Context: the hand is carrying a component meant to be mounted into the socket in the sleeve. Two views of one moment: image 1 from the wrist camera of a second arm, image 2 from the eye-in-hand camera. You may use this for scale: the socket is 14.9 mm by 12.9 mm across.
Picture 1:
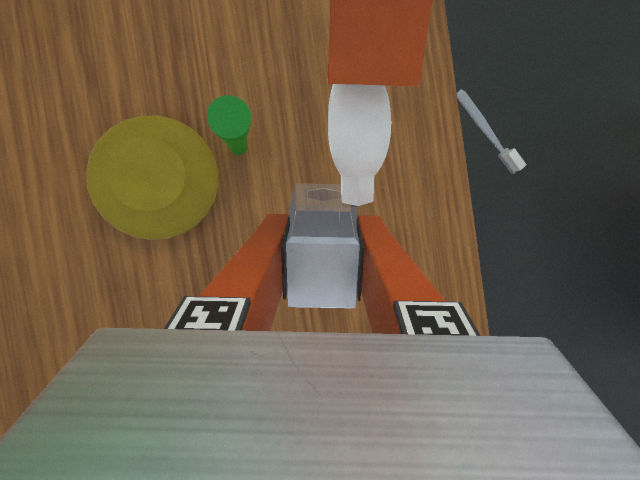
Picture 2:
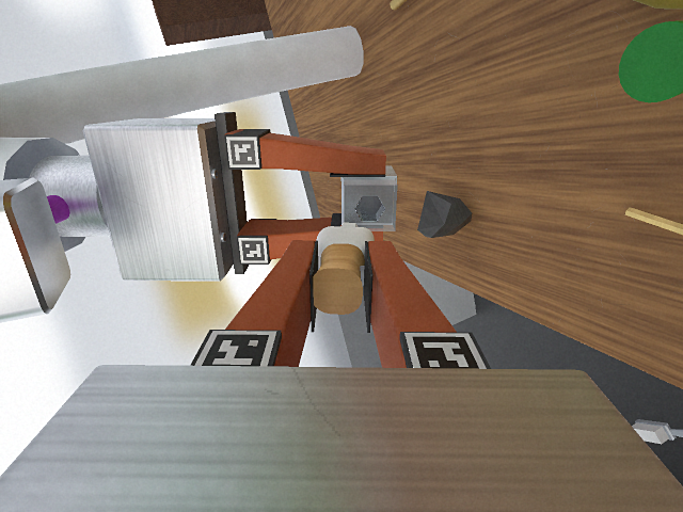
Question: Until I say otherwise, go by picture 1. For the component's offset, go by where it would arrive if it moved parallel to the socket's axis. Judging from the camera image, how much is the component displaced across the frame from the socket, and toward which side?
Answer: 12.5 mm toward the right

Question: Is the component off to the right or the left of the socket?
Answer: It's off to the right.

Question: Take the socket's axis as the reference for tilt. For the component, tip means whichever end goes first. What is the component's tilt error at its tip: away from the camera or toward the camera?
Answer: The tip is off by 4° away from the camera.

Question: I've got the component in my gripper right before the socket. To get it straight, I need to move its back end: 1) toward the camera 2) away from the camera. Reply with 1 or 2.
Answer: 2

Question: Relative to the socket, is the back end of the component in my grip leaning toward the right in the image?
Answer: No

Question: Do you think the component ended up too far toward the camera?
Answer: Yes

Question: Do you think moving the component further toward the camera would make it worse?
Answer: Yes
